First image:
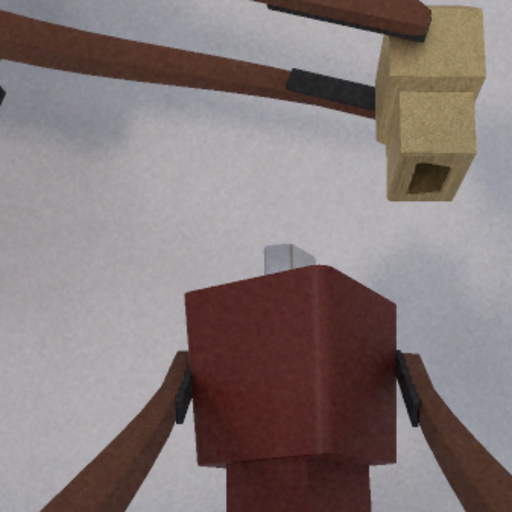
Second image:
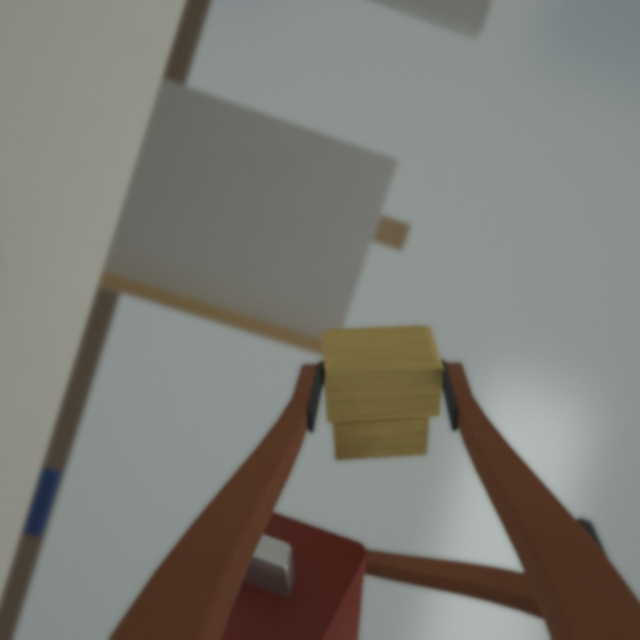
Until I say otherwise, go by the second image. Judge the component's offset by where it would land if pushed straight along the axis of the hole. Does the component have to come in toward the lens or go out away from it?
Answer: out
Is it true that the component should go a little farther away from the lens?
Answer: Yes
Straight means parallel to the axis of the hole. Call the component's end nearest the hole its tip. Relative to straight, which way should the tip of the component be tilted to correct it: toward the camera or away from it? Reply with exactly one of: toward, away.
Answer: away
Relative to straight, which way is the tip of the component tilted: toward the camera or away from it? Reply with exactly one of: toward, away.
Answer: toward
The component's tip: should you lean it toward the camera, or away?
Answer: away
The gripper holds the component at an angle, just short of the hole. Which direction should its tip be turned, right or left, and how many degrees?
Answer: Right, 2 degrees
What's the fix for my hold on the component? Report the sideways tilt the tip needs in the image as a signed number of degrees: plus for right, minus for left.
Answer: 2°
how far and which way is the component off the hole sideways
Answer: 22.2 mm left
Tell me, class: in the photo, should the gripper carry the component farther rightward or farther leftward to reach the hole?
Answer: It should carry it farther rightward.
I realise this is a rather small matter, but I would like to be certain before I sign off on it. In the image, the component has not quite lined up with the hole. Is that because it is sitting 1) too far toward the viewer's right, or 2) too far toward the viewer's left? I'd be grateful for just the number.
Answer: 2
